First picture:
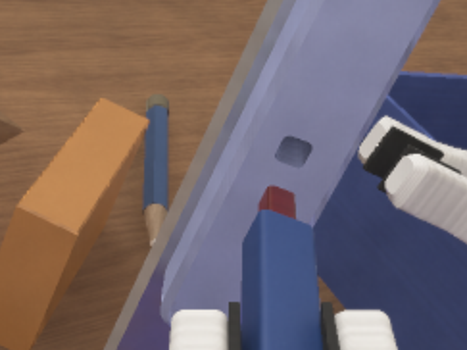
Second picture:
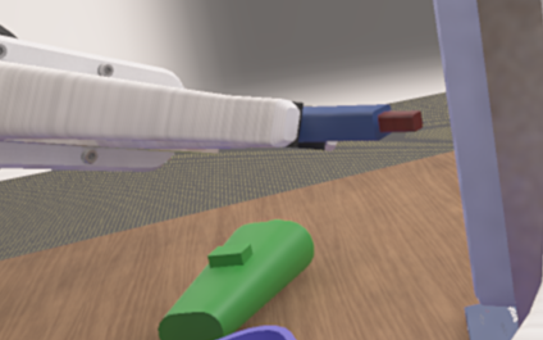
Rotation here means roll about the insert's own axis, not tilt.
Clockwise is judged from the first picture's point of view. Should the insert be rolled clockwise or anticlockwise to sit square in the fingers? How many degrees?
anticlockwise, 22 degrees
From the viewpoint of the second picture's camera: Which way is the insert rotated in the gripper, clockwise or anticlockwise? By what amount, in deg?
anticlockwise, 22 degrees
